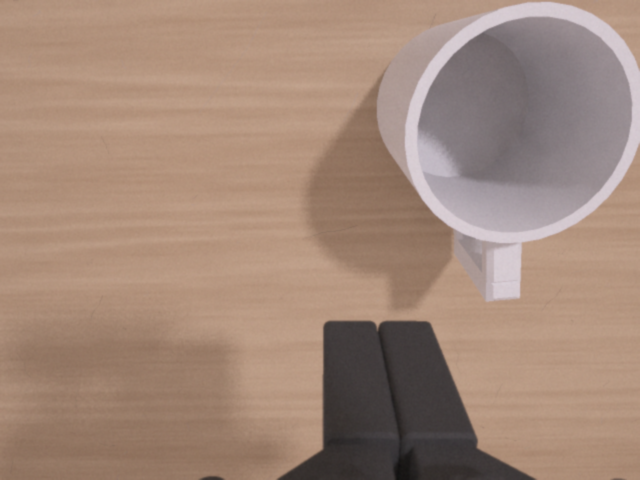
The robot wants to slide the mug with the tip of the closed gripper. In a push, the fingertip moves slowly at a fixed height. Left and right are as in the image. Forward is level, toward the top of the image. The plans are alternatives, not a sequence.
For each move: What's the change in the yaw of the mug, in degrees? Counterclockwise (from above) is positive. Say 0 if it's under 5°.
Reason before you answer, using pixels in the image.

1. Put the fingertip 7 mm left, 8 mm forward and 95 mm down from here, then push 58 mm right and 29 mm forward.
Center of mass: [477, 131]
Path: [329, 200] to [502, 119]
Looking along the push, its line passes 6 mm left of the center of mass.
Pushing on the left turns it clockwise.
Answer: -36

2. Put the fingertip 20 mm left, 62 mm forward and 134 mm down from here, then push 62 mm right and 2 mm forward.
Center of mass: [477, 131]
Path: [295, 39] to [452, 32]
Looking along the push, its line passes 36 mm left of the center of mass.
Pushing on the left turns it clockwise.
Answer: -48
